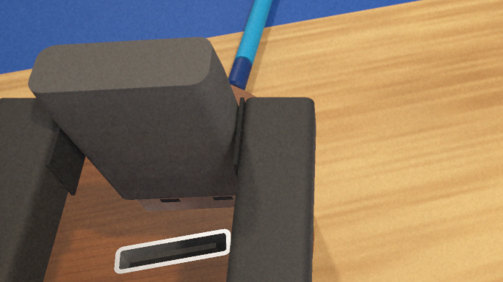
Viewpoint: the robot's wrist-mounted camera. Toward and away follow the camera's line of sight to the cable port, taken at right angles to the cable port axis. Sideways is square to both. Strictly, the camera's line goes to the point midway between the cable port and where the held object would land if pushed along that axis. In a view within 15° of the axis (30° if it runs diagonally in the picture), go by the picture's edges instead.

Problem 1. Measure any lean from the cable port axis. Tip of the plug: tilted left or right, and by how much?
Right by 5°
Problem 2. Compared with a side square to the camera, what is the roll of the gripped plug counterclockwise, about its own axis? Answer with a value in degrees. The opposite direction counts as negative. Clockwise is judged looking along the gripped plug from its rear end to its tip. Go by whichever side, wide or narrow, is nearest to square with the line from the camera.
-34
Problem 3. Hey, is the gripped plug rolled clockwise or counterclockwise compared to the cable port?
clockwise
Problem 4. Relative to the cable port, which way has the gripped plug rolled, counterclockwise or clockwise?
clockwise
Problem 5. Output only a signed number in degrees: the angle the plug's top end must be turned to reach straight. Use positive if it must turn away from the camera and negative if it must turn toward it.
6
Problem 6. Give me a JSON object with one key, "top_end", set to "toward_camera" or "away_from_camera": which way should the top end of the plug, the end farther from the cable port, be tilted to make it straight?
{"top_end": "away_from_camera"}
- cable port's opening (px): x=173, y=250
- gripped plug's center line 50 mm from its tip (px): x=120, y=64
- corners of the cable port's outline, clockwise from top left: x=120, y=251, x=225, y=232, x=226, y=250, x=118, y=270
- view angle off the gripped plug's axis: 31°
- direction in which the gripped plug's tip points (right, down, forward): [0.07, 0.54, 0.84]
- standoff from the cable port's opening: 21.4 mm
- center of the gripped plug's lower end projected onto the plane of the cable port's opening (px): x=223, y=245
